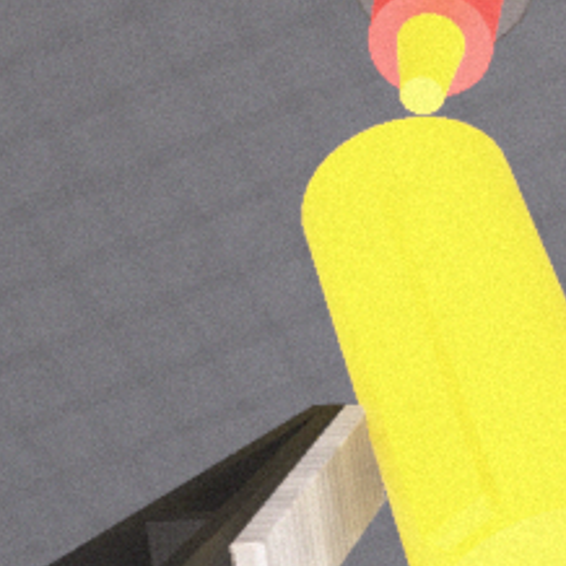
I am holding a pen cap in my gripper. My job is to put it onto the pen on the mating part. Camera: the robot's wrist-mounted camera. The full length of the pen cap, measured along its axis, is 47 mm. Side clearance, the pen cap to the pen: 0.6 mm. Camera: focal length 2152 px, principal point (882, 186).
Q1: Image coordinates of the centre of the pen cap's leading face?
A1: (407, 198)
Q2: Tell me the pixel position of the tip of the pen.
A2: (422, 95)
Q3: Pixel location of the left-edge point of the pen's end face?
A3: (401, 91)
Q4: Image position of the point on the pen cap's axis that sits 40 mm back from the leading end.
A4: (529, 526)
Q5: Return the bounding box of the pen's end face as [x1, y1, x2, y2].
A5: [400, 77, 443, 113]
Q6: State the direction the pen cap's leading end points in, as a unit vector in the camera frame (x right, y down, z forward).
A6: [-0.38, -0.63, 0.68]
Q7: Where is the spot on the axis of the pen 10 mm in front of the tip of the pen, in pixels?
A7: (413, 147)
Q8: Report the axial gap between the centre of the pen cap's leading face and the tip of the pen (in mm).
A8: 22.5 mm
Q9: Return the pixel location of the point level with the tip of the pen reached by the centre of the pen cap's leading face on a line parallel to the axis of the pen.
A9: (427, 76)
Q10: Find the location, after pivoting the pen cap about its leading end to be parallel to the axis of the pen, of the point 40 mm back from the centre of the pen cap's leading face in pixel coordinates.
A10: (359, 486)
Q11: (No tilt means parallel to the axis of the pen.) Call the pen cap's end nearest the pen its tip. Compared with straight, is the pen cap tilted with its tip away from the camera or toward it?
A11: It's tilted with its tip toward the camera.
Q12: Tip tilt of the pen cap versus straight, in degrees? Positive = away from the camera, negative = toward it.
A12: -6°
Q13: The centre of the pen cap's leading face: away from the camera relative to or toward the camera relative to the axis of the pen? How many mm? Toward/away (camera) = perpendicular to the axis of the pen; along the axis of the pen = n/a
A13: Toward, 2.2 mm
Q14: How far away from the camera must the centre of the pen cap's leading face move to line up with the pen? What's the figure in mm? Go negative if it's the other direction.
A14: 2.2
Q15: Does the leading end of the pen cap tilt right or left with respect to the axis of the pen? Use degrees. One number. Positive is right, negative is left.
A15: -19
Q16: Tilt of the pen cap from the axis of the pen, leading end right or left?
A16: Left
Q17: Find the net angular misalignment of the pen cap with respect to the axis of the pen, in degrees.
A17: 20°
